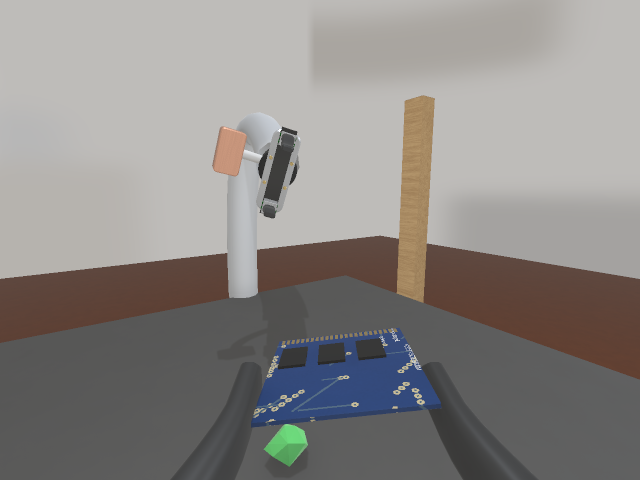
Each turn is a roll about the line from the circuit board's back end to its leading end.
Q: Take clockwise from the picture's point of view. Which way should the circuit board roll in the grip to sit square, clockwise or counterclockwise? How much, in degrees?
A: 8 deg clockwise
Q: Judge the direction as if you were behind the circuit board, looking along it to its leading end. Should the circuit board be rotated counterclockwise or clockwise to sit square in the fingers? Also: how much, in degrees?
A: 8 deg clockwise
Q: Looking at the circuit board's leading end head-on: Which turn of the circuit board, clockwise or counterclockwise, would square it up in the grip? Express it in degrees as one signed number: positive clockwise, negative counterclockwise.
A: -8
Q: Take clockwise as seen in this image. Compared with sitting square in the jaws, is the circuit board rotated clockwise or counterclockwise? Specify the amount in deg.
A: 8 deg counterclockwise
